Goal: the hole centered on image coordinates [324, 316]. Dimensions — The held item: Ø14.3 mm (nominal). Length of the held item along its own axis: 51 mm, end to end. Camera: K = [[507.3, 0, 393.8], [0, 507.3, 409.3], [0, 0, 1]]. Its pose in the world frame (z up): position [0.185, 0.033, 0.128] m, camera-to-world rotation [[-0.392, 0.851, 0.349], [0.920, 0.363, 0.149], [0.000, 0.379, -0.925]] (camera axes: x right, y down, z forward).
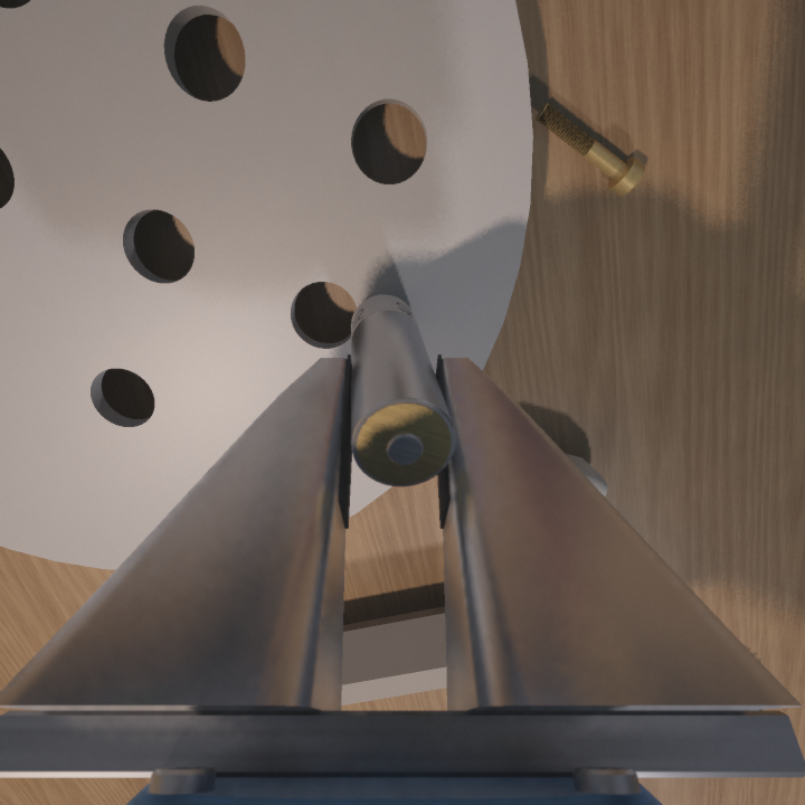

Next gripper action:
Swing the held item's back end 4° left and 6° up in the image, pivoting on its tip. Move the held item 13.3 mm left and 1.8 mm up in the image. Then guide it straight in.

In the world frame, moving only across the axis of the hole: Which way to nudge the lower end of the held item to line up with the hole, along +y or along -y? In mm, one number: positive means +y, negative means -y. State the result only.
-12.9

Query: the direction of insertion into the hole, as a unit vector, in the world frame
[0.00, 0.00, -1.00]

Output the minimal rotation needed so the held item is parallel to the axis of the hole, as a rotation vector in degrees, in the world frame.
[6, -4, 0]

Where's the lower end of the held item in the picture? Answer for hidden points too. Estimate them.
(383, 325)

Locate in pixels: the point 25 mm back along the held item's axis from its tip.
(391, 371)

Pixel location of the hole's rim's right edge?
(357, 316)

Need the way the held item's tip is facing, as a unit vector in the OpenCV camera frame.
[-0.08, -0.47, 0.88]

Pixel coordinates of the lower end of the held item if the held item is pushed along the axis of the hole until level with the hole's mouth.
(383, 324)

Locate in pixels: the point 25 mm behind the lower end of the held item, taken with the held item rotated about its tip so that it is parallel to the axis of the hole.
(380, 357)
